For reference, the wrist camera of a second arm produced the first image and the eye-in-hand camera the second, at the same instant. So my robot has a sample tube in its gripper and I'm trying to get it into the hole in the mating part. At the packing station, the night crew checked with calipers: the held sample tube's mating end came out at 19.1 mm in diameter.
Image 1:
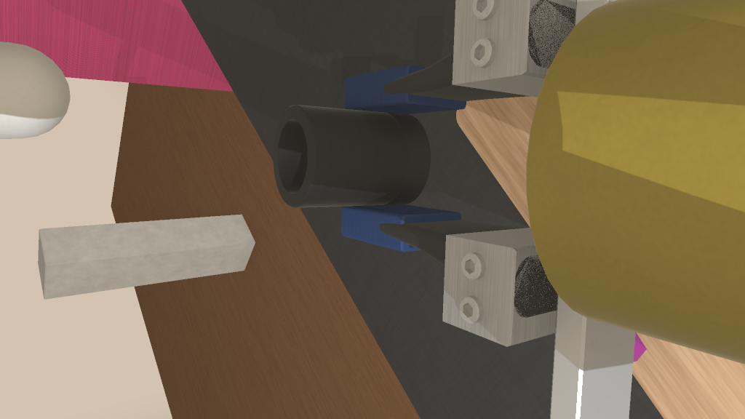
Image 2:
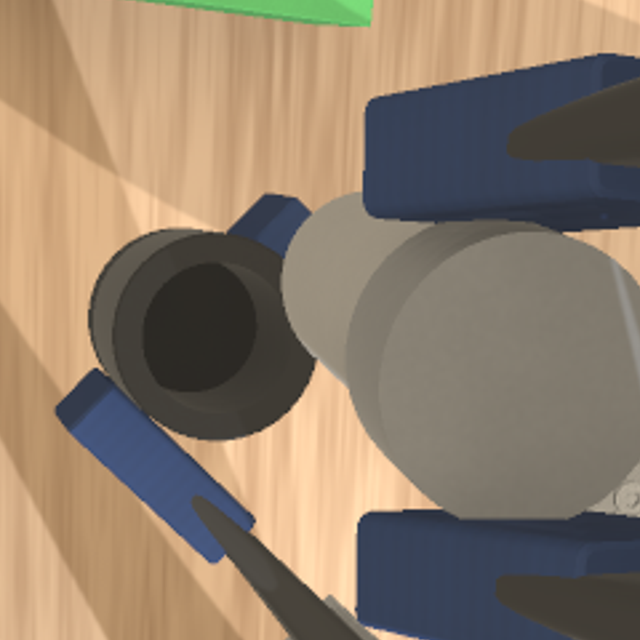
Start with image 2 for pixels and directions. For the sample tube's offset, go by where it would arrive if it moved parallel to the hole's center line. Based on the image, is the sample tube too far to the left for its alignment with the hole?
No
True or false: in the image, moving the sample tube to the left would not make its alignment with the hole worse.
True
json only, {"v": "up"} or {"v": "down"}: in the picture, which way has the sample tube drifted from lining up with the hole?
{"v": "up"}
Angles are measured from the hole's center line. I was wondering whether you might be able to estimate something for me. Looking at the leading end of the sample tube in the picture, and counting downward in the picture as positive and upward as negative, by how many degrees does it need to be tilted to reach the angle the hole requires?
+6°
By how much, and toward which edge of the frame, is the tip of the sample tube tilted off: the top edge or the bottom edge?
6° toward the top edge
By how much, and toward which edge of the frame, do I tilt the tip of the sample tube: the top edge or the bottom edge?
6° toward the bottom edge
